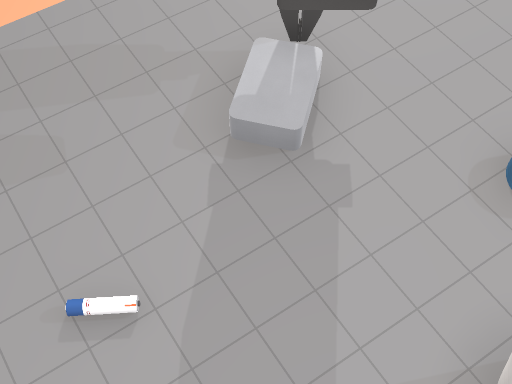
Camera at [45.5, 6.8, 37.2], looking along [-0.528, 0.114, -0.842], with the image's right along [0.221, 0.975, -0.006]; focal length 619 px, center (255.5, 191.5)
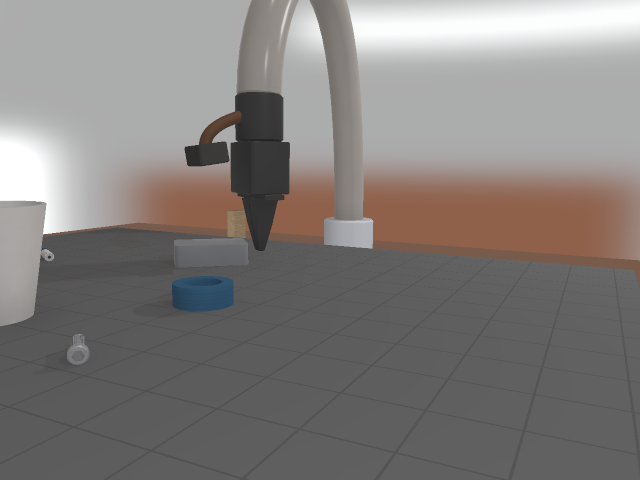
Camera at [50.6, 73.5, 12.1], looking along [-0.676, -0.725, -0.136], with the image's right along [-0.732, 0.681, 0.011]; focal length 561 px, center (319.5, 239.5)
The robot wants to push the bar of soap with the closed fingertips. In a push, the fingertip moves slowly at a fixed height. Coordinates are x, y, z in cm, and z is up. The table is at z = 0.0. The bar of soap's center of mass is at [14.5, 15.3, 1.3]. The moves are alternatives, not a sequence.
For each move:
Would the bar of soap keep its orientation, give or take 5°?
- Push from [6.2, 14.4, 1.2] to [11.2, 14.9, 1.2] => Yes.
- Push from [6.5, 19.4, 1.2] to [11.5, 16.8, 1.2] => Yes.
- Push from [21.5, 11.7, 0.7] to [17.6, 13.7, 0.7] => Yes.
